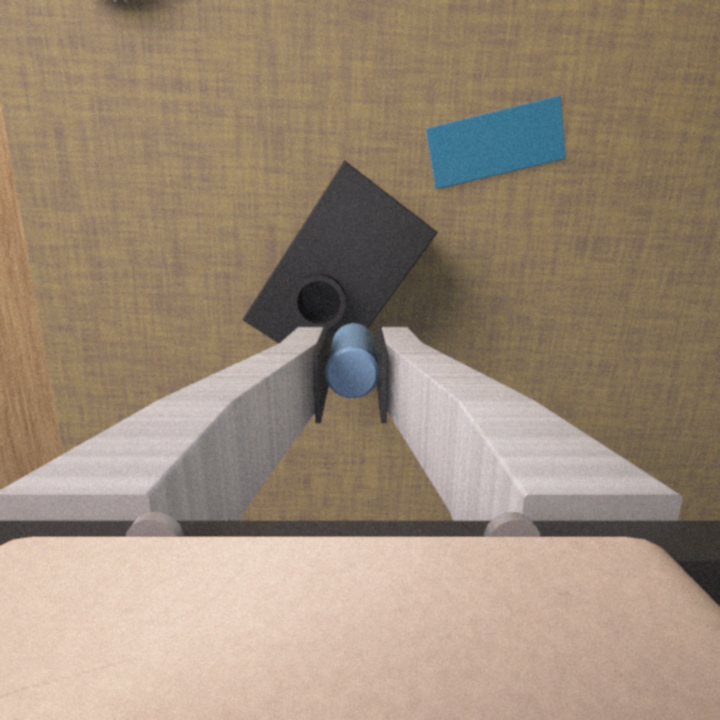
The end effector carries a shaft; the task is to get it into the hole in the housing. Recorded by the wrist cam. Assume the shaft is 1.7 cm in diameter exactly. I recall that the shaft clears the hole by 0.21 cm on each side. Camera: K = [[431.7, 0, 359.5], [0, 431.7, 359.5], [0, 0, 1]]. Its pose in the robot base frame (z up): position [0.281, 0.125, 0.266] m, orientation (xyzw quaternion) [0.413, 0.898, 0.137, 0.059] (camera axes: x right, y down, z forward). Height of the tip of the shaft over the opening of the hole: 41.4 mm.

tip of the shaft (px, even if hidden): (353, 343)
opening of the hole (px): (318, 302)
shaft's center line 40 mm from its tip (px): (352, 372)
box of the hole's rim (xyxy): [297, 281, 340, 323]
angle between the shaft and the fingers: 0°
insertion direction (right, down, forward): [-0.01, -0.29, 0.96]
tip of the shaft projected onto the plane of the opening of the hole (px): (354, 322)
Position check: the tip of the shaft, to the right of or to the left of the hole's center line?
right
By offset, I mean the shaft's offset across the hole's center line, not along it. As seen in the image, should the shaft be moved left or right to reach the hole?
Left
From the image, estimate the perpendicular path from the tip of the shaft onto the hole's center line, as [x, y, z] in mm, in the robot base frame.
[4.0, -19.6, 0.0]
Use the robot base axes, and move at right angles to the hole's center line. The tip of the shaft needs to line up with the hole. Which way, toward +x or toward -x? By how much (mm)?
+x, 4 mm
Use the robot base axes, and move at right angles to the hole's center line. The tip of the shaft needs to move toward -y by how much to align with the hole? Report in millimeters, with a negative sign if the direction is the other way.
20
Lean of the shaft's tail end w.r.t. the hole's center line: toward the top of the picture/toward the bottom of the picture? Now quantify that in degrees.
up, 2°
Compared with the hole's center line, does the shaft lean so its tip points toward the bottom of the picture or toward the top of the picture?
down
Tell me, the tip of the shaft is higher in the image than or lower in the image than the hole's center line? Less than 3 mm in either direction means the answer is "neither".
lower
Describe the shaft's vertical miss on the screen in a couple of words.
Too far down
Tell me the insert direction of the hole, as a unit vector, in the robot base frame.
[0.00, 0.00, -1.00]
